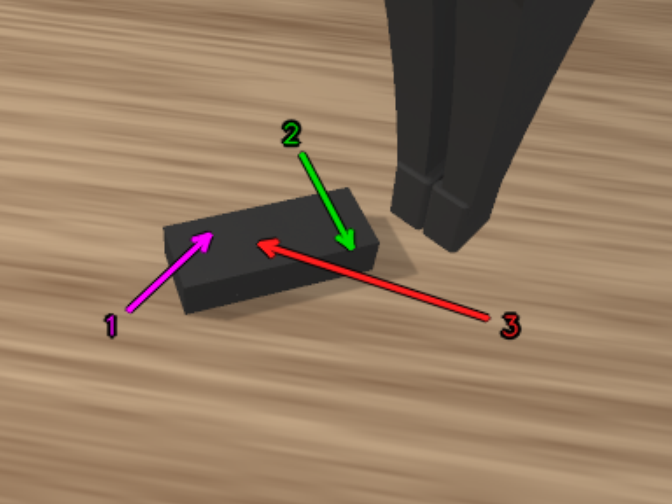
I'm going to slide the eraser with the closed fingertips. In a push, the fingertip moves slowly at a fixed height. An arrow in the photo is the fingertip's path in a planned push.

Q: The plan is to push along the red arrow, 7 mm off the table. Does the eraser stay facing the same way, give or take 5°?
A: No.
